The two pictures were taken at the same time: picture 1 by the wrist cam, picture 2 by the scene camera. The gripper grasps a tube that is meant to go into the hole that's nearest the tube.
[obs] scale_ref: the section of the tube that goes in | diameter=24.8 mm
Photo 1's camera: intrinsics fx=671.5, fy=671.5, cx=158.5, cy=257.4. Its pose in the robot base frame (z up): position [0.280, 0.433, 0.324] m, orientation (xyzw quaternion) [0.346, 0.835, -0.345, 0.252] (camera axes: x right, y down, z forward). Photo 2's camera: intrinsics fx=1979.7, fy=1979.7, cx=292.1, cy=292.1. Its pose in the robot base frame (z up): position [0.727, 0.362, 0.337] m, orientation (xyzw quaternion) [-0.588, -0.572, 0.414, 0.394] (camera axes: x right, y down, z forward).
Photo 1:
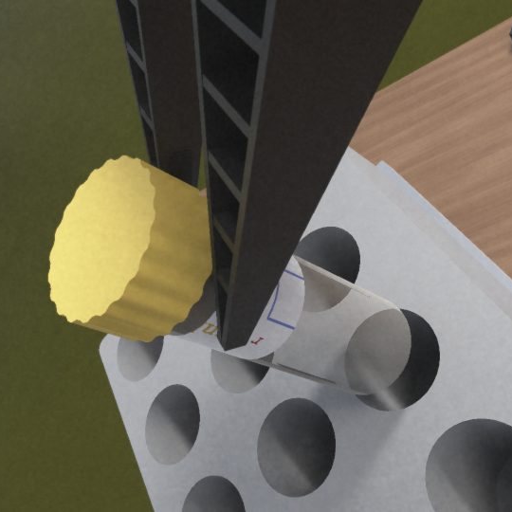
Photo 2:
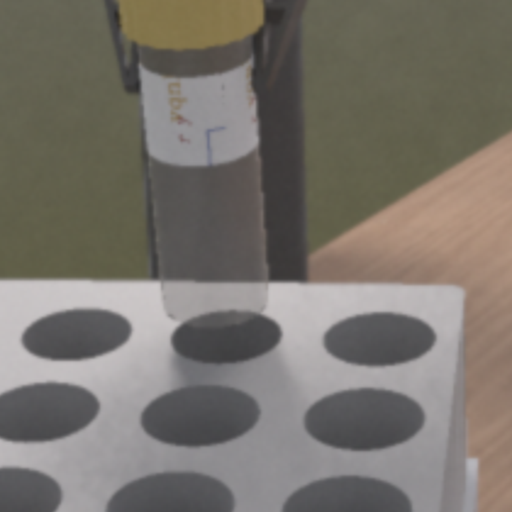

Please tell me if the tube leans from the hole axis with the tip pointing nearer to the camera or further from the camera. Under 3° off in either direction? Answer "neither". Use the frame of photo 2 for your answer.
neither
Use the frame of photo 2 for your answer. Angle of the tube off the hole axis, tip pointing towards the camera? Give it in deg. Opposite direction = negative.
-1
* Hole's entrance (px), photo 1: [389, 358]
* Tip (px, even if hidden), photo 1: [367, 345]
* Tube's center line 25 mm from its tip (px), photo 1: [305, 320]
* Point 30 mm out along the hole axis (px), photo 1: [319, 328]
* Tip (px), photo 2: [216, 305]
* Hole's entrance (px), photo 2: [226, 336]
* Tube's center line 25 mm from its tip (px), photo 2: [208, 208]
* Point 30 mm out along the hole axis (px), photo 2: [217, 221]
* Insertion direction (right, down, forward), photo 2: [0.05, 0.89, 0.46]
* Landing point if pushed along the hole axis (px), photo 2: [218, 336]
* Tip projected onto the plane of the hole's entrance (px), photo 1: [385, 353]
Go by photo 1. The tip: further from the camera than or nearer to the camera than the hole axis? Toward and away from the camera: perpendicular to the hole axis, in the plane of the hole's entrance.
Further
